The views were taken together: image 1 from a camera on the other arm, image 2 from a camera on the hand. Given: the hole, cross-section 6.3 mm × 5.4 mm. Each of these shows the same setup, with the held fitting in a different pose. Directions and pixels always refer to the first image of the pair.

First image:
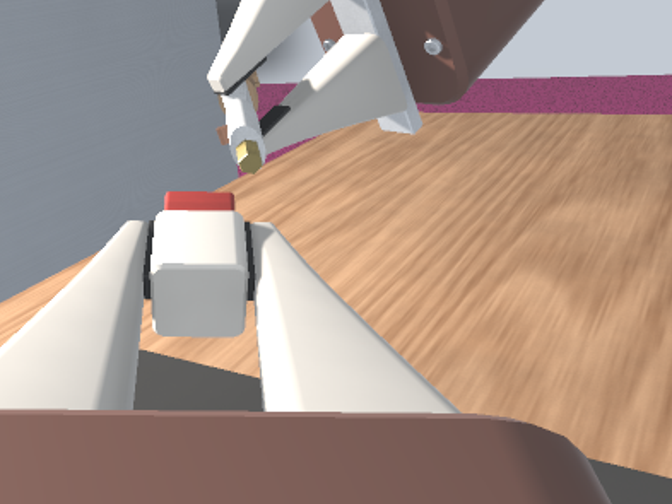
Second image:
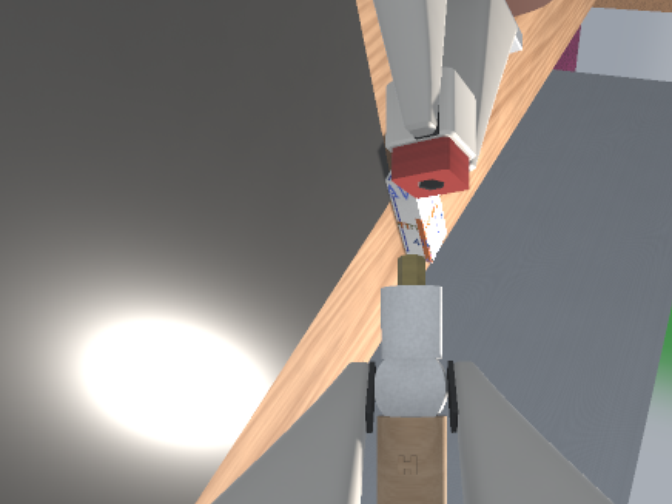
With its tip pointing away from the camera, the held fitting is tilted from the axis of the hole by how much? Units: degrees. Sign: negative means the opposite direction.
0
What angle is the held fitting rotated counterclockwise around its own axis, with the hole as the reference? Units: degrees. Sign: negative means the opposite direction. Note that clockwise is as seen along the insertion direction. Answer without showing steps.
-19
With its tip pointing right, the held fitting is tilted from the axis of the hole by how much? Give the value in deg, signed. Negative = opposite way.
2
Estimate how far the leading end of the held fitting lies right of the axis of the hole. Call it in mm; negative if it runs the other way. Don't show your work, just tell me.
11.7
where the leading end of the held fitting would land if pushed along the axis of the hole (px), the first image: [256, 218]
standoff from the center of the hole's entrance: 20.6 mm

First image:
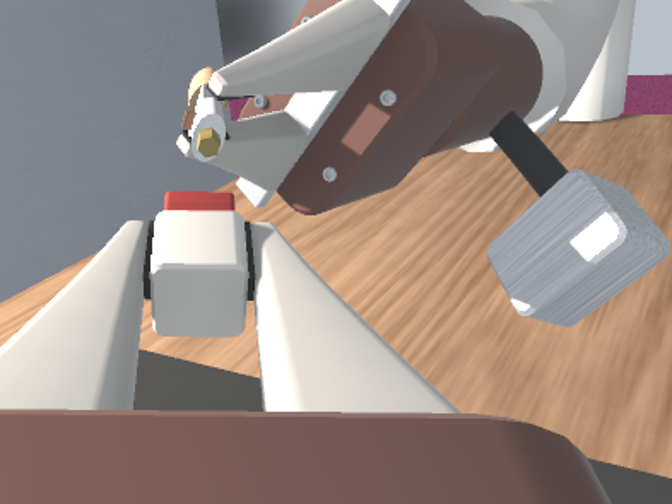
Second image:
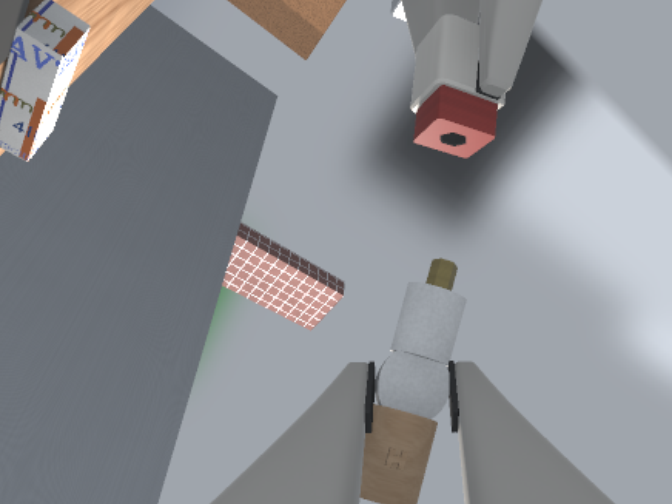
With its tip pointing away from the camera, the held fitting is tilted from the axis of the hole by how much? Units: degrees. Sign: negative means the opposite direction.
-10
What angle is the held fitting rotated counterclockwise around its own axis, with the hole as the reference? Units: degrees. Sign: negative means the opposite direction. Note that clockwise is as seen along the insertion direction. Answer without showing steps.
15
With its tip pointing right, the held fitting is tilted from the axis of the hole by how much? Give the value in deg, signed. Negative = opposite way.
0
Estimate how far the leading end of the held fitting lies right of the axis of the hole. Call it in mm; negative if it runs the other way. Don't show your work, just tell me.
2.1
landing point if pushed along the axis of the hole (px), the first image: [209, 221]
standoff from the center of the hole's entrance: 29.7 mm

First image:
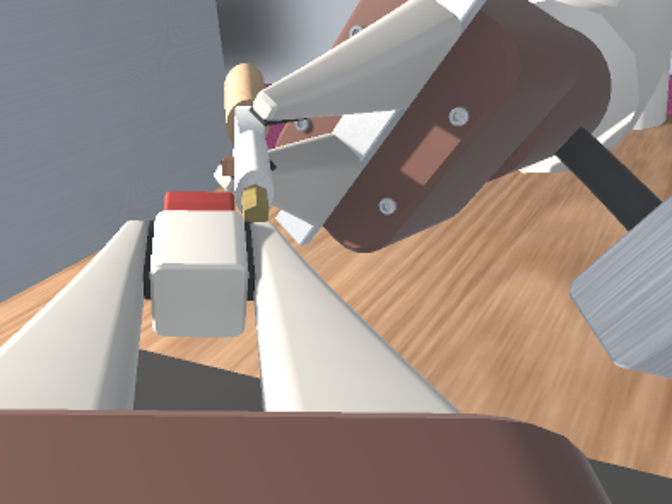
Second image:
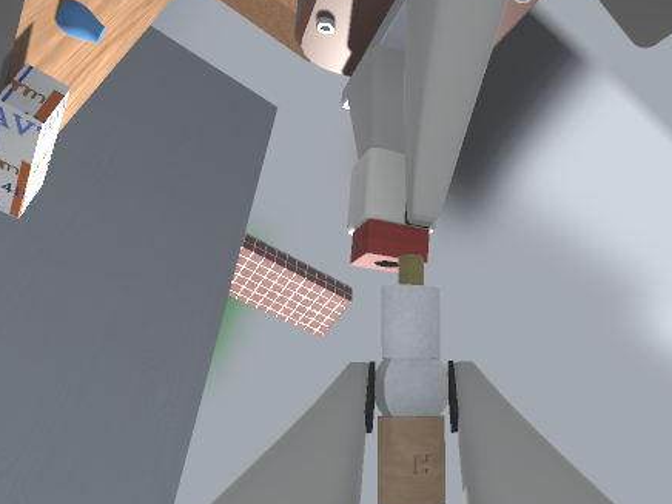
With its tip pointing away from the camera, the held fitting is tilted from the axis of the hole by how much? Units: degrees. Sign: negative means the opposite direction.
4
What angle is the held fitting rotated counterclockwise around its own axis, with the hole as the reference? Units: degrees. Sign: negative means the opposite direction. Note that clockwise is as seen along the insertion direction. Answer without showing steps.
-1
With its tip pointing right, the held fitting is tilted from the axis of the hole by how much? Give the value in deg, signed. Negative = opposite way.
0
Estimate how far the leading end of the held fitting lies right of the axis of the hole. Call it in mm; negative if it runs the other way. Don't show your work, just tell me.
11.7
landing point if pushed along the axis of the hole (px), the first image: [256, 217]
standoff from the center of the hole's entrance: 0.6 mm

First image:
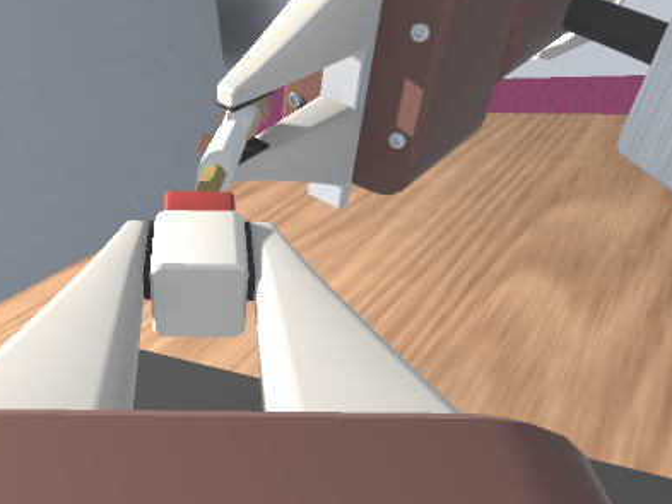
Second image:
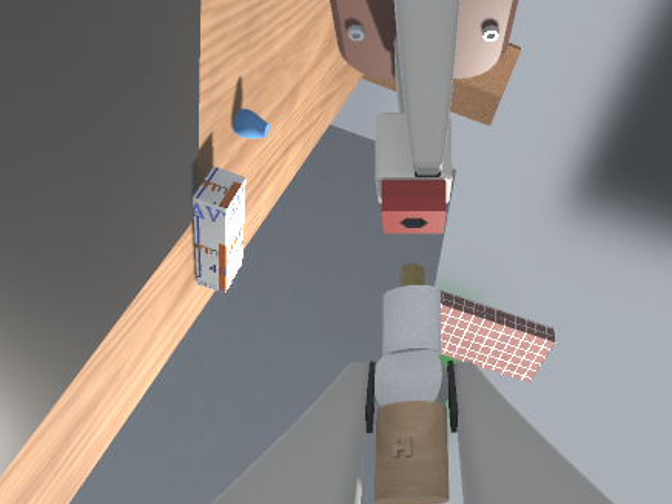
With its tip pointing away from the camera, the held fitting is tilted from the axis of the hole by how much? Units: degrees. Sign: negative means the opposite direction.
0
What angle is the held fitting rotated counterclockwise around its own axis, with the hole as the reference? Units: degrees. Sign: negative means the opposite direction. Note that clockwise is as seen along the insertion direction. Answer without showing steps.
17
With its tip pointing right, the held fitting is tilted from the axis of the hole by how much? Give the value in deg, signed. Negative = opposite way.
-15
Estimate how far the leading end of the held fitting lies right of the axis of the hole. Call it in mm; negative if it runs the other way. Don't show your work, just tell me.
1.7
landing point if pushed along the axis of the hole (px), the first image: [207, 223]
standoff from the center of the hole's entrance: 12.0 mm

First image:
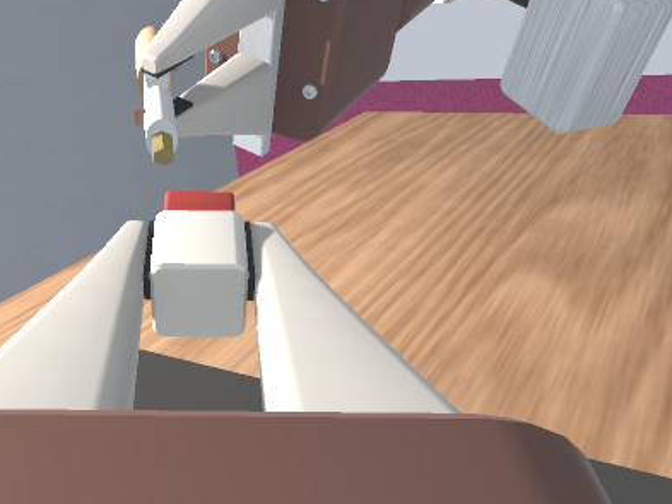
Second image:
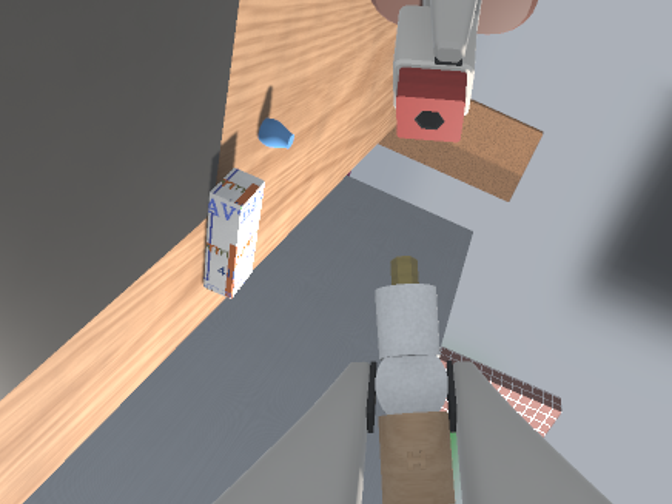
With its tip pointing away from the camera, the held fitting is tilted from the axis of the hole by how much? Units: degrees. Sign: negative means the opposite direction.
8
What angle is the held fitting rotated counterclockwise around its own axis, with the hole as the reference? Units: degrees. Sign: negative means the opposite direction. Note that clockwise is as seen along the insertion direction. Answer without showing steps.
0
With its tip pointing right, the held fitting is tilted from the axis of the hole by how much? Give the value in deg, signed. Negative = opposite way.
7
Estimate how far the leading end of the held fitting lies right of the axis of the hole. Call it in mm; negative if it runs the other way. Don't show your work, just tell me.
-8.8
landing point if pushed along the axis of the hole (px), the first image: [156, 232]
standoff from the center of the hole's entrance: 30.0 mm

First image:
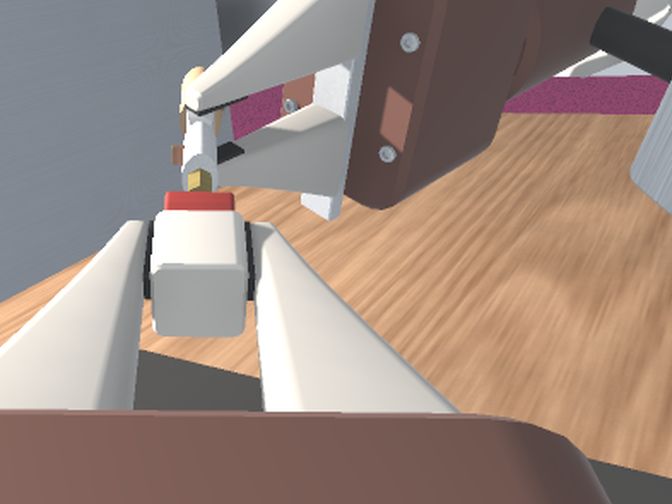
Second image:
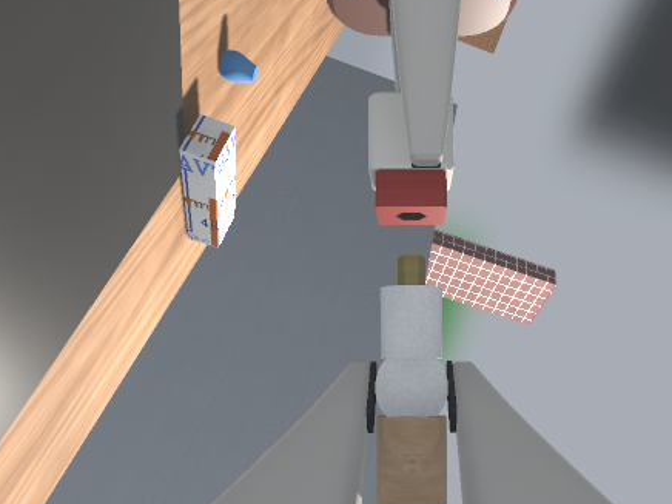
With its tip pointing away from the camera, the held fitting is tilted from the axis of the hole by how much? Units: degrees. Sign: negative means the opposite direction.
0
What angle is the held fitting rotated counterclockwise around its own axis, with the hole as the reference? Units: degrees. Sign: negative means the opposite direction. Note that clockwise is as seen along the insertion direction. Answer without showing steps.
0
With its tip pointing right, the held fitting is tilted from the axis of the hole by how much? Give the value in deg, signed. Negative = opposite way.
0
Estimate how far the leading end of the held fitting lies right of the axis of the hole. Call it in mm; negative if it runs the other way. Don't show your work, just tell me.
0.0
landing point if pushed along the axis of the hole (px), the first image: [199, 221]
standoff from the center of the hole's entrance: 8.9 mm
